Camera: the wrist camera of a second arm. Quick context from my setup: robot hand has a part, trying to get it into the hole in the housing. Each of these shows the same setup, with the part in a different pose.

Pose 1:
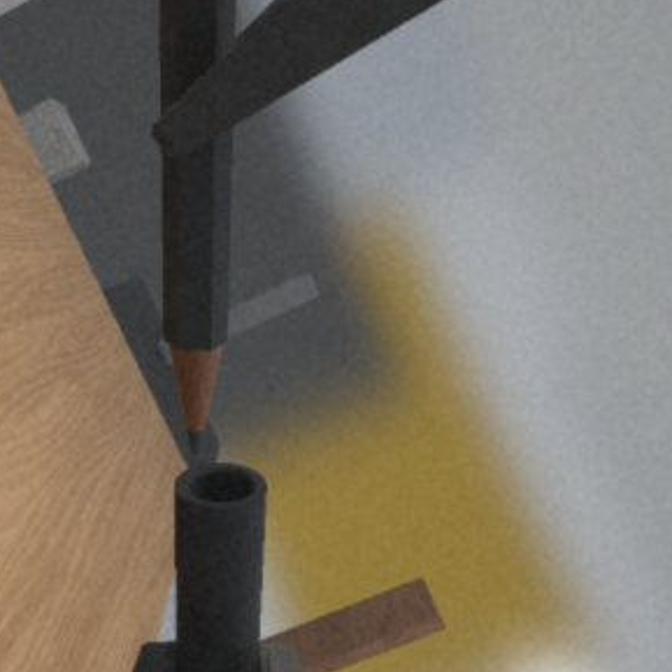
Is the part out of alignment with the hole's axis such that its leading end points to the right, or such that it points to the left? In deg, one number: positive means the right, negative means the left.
-0.1

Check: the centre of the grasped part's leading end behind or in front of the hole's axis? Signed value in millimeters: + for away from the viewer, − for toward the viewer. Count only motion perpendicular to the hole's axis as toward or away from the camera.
0.0
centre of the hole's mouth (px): (220, 484)
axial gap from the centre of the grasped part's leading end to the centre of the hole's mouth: 4.7 mm

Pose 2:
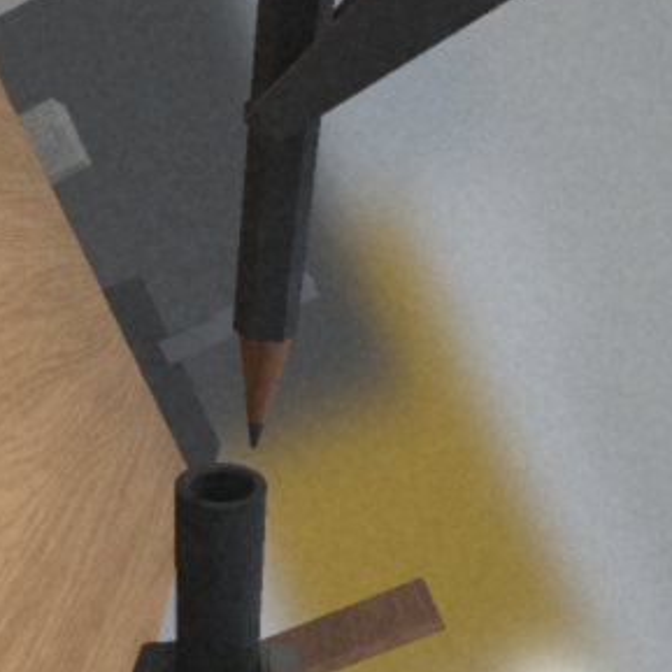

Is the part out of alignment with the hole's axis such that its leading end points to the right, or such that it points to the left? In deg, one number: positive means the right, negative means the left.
-2.9
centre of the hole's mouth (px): (220, 484)
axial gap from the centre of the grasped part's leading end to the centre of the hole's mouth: 6.0 mm
